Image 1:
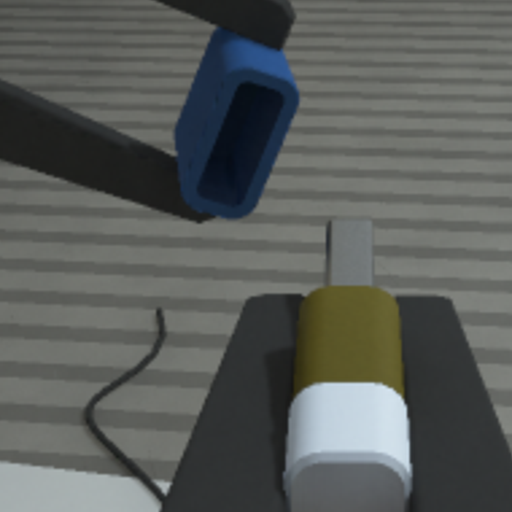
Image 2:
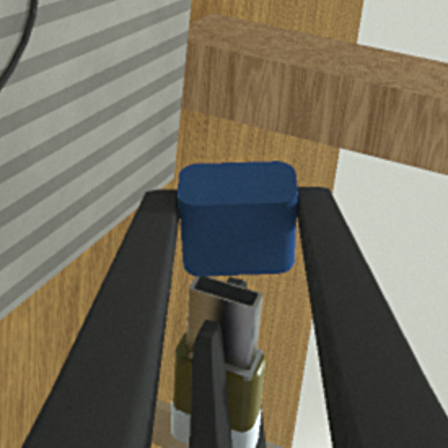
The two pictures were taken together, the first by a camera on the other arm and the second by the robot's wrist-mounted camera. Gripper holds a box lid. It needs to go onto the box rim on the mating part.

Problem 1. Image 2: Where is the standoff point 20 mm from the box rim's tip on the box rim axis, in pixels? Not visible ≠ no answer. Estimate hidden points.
(231, 221)
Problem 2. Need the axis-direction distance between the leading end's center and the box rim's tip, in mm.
24.8
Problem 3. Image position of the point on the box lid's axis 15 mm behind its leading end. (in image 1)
(230, 105)
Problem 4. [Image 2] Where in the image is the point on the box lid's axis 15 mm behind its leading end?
(237, 201)
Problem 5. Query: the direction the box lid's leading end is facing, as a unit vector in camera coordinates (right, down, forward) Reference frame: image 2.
[0.00, 0.81, 0.59]
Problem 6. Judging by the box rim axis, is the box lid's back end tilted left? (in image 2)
yes
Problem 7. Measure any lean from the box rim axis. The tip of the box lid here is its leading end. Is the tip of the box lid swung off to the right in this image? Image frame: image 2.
Yes.
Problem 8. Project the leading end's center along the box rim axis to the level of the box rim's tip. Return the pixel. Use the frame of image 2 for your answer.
(230, 345)
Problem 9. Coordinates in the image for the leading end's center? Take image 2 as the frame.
(238, 254)
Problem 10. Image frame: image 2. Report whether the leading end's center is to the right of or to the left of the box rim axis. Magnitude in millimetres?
2.0 mm right
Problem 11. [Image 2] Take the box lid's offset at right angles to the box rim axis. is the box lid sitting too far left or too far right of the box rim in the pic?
too far right
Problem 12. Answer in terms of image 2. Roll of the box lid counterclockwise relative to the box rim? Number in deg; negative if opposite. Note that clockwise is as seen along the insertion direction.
+22.3
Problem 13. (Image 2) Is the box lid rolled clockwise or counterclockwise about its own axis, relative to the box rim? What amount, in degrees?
22.3° counterclockwise
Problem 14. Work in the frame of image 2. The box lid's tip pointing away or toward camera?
away
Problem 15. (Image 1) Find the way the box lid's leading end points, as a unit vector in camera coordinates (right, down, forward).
[0.19, 0.34, -0.92]
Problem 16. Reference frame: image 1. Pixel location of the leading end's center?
(240, 145)
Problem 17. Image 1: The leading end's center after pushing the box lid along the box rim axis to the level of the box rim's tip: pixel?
(223, 230)
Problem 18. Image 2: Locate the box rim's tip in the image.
(226, 290)
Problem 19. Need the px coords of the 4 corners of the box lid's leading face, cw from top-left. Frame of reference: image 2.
(183, 235), (291, 231), (296, 274), (182, 278)
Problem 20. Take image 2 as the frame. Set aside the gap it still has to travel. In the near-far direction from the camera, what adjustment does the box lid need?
Move it farther from the camera.
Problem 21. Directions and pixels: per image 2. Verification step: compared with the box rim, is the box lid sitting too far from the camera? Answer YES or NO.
NO
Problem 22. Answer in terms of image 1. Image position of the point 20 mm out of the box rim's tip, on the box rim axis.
(350, 206)
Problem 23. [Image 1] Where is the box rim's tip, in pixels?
(349, 280)
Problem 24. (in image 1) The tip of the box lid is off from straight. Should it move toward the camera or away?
away
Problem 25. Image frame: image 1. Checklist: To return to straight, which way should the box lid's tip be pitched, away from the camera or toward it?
The tip should be pitched 2.1° away from the camera.
